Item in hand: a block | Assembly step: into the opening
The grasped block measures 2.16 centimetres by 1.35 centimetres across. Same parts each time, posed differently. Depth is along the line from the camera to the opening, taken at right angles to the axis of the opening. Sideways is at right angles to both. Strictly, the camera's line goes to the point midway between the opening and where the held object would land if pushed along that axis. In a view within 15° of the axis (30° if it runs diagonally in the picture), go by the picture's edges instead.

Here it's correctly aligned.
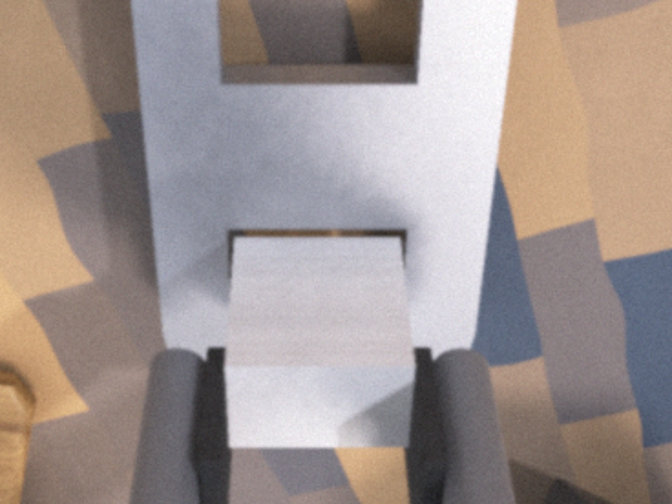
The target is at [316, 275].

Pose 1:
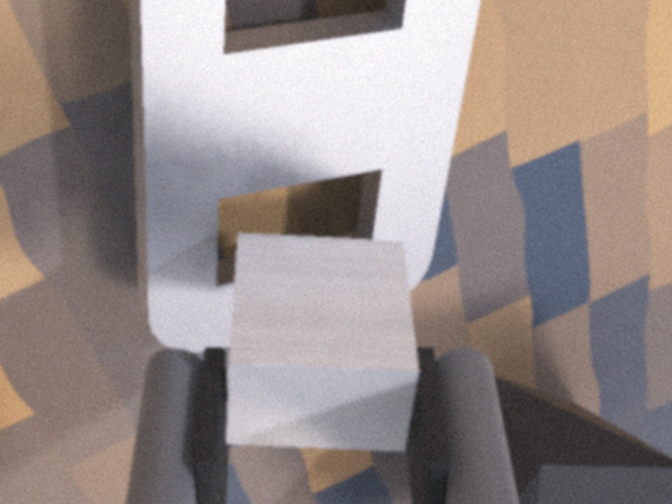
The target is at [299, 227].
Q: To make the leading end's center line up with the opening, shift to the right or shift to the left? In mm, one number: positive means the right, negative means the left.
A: 1.3
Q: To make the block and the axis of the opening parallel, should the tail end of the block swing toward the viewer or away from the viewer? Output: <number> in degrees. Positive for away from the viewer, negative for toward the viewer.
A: 13
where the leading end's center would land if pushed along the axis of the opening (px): [297, 243]

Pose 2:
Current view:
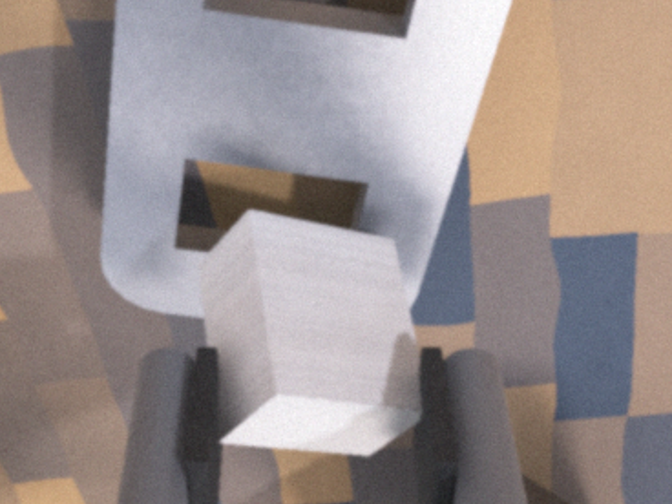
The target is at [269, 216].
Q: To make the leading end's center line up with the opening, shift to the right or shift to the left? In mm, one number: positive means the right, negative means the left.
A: -3.7
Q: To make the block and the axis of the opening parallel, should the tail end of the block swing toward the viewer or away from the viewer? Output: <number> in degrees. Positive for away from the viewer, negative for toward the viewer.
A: -17
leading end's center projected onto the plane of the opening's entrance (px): [296, 229]

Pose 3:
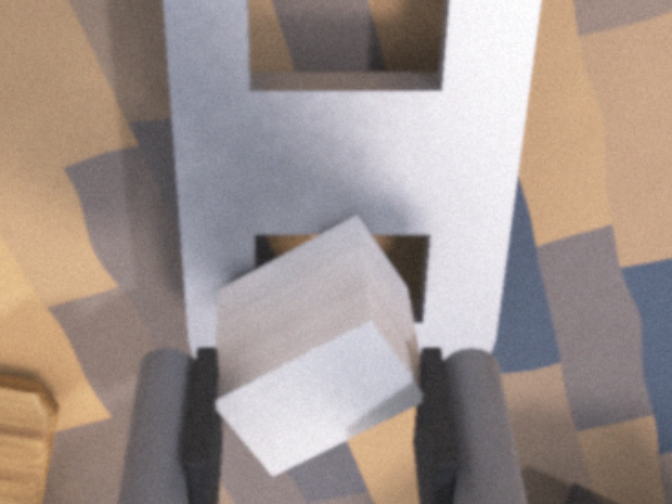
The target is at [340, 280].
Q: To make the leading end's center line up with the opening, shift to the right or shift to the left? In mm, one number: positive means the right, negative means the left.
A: 3.8
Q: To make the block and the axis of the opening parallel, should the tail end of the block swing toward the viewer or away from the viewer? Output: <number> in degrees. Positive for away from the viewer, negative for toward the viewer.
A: 6
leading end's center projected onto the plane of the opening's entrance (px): [313, 281]

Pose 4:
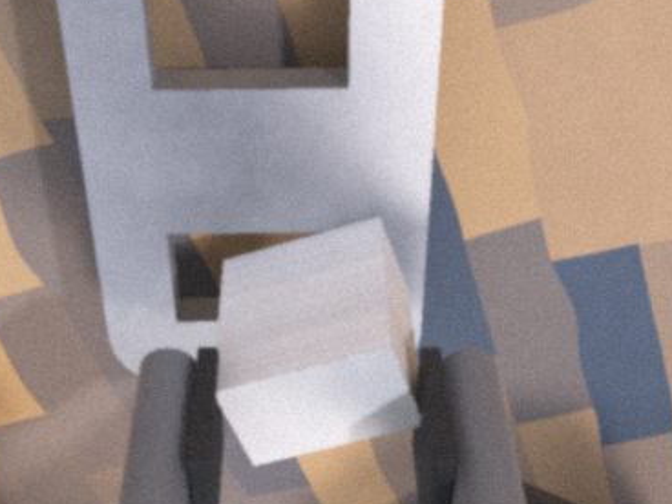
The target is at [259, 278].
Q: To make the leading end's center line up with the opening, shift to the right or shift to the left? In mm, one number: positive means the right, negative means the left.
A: -7.8
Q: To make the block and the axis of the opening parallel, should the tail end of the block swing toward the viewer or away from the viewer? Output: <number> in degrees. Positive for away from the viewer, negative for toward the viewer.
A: 0
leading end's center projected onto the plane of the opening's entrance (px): [317, 274]

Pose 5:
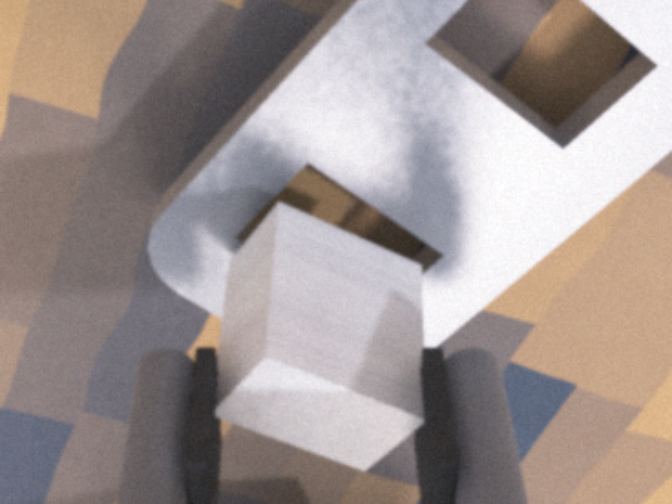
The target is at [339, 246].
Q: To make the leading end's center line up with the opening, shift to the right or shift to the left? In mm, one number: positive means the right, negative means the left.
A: 2.1
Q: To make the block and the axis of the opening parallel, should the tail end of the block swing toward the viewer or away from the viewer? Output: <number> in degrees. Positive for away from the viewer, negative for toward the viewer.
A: -9
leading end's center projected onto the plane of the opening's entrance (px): [324, 254]

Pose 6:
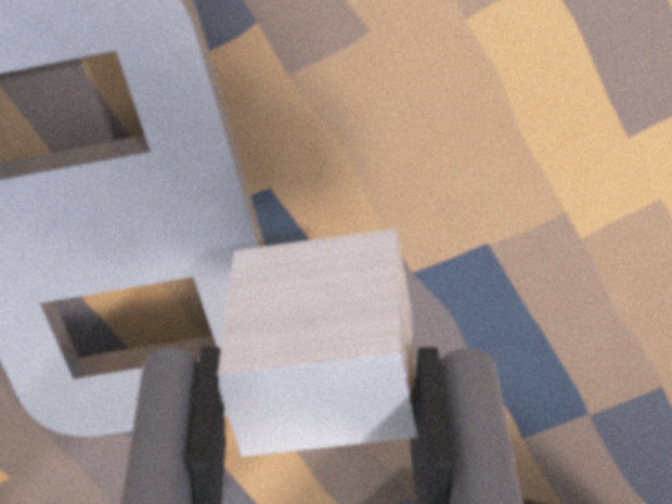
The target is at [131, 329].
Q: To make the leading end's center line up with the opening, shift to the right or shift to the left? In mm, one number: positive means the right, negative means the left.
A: -26.4
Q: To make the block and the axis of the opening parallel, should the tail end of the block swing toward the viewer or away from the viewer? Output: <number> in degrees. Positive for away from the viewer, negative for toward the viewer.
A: -1
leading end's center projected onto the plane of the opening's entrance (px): [323, 238]

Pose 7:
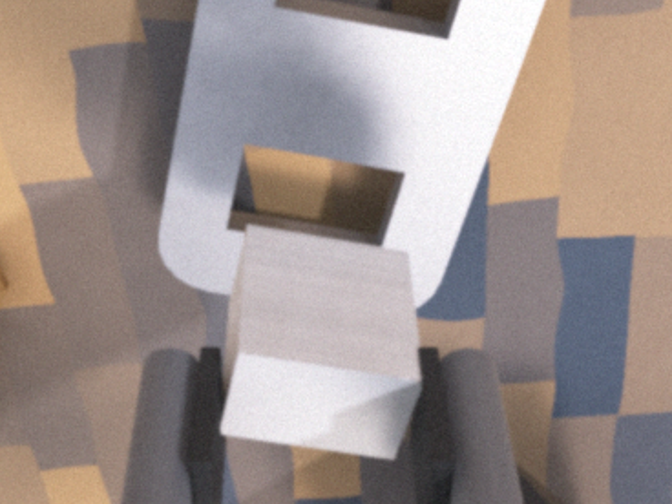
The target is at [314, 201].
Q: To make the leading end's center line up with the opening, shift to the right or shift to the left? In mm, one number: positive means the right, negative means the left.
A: -0.2
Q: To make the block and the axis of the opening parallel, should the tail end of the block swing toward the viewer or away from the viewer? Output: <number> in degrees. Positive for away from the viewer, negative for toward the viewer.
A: 0
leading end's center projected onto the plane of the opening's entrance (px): [315, 203]
